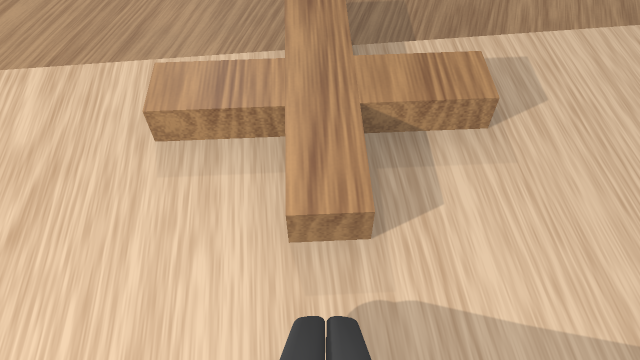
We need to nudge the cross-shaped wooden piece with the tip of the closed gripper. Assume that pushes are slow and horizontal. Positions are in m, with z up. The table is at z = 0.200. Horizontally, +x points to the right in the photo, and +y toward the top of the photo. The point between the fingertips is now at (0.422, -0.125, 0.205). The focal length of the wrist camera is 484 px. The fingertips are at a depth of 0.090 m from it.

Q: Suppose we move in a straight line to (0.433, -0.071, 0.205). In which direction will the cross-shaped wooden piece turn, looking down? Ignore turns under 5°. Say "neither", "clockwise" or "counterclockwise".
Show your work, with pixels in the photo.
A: The push goes from (325, 332) to (369, 124).
In the photo, it goes mostly up.
The center of mass is at (320, 95).
The push's line passes right of the center of mass.
Pushing up, right of the center of mass, turns it counterclockwise.
Answer: counterclockwise
